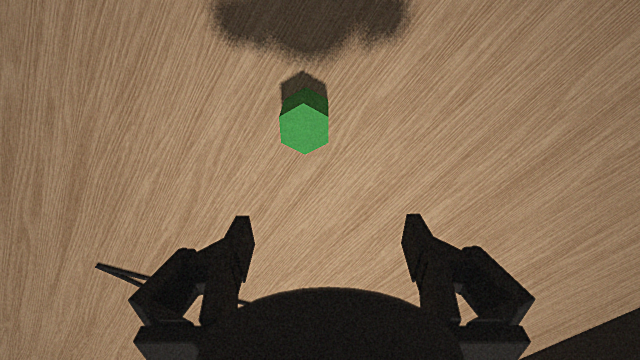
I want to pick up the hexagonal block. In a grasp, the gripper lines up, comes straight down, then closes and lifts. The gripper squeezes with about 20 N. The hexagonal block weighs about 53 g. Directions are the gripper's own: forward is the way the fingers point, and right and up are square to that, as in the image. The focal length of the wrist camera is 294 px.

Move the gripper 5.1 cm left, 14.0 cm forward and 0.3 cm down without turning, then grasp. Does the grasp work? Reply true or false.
false

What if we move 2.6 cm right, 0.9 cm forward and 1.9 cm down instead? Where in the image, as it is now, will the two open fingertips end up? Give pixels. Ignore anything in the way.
[307, 242] and [442, 241]

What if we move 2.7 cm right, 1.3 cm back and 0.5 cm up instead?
[304, 243] and [472, 242]

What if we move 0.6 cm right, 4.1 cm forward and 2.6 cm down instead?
[279, 214] and [393, 213]

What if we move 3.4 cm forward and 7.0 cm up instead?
[243, 66] and [408, 62]

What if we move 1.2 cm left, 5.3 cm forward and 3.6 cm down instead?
[258, 214] and [363, 213]

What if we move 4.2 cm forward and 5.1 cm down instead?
[275, 240] and [380, 239]

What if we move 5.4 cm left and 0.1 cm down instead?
[147, 232] and [294, 231]

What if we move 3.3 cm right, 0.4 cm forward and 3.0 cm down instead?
[320, 263] and [454, 263]
